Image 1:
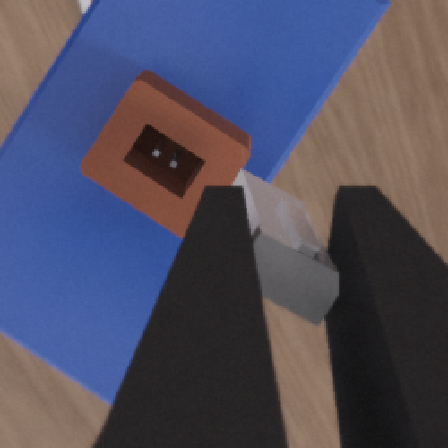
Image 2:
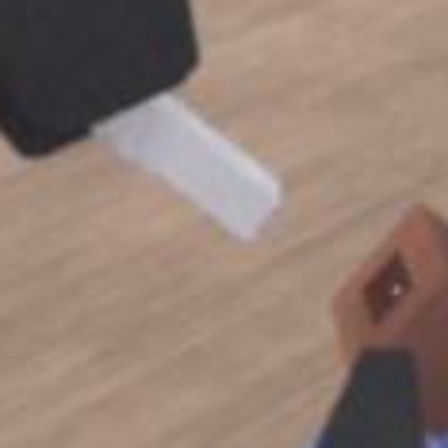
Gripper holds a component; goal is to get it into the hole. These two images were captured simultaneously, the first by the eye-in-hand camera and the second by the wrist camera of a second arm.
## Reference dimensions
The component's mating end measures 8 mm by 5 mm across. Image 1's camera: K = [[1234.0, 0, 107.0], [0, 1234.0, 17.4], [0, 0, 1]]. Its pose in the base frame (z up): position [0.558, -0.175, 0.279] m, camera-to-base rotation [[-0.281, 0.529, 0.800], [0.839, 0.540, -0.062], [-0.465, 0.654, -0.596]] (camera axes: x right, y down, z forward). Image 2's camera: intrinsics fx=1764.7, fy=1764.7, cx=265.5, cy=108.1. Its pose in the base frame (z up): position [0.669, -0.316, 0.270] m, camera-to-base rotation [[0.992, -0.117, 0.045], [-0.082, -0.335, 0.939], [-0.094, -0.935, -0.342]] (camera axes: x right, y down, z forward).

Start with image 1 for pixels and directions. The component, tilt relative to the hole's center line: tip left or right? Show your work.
Tip at (260, 203)
20 mm back along its center line: (285, 267)
If it were straight, that would be at (260, 250)
The difference has a component of 25.1 px right
At about 10.43 px/mm, that's 25.1 / 10.43 = 2.4 mm
Its tail end leans asin(2.4 / 20) = 7° that way, so its tip points left
Answer: left
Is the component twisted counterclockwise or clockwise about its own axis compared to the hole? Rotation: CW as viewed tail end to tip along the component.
counterclockwise
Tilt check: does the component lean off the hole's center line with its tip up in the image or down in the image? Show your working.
Tip at (260, 203)
20 mm back along its center line: (285, 267)
If it were straight, that would be at (260, 250)
The difference has a component of 16.5 px down in the image
At about 10.14 px/mm, that's 16.5 / 10.14 = 1.6 mm
Its tail end leans asin(1.6 / 20) = 5° that way, so its tip points up in the image
Answer: up
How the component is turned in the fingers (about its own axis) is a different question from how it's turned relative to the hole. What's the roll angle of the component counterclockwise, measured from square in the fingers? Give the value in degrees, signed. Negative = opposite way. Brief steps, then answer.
Across its tip, its midline runs from (249, 221) to (272, 184)
Square in the fingers, that would run from (260, 224) to (261, 181)
So it's rolled about 29° clockwise
Answer: -29
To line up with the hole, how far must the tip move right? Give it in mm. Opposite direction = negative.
-11.7
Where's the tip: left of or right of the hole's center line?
right
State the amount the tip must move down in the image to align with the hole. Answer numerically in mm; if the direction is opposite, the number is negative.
-2.5
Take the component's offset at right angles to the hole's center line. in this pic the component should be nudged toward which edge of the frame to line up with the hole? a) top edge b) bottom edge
a
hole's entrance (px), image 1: (164, 161)
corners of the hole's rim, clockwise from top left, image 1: (146, 123), (206, 161), (181, 198), (122, 160)
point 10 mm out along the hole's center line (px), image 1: (157, 178)
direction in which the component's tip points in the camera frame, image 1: [0.00, -0.16, 0.99]
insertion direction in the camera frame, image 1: [0.12, -0.08, 0.99]
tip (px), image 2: (265, 213)
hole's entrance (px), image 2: (386, 287)
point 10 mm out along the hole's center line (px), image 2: (303, 228)
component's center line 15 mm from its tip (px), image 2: (145, 118)
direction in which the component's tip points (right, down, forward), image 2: [0.77, 0.62, 0.13]
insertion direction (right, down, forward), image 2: [0.77, 0.57, 0.27]
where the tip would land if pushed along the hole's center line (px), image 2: (343, 268)
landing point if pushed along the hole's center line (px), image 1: (261, 184)
